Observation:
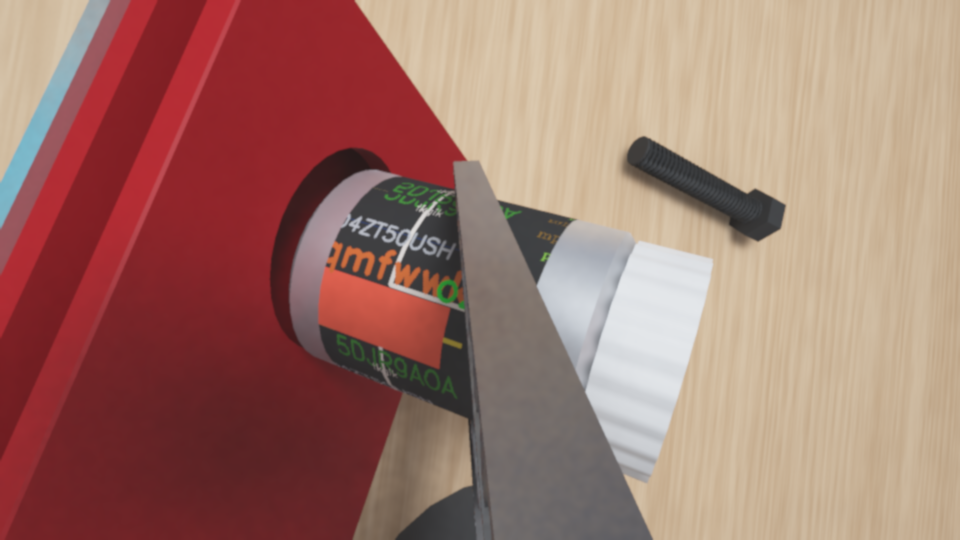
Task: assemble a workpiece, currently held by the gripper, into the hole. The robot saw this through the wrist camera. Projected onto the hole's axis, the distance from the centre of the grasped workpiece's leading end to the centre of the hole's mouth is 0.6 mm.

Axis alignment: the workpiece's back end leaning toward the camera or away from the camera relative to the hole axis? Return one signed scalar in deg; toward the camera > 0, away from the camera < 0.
0
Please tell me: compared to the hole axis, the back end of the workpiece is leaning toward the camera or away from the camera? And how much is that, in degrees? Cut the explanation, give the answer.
0°
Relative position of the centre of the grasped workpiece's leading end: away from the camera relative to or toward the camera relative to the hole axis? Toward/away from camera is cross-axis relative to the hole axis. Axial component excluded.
Away
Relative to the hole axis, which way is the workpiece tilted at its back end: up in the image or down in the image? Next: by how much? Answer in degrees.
1° down
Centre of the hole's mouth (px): (345, 251)
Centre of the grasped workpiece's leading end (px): (351, 263)
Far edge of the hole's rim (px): (393, 265)
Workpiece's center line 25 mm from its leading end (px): (456, 297)
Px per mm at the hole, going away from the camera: 2.8
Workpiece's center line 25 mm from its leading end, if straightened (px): (456, 295)
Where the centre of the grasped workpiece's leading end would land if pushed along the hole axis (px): (348, 263)
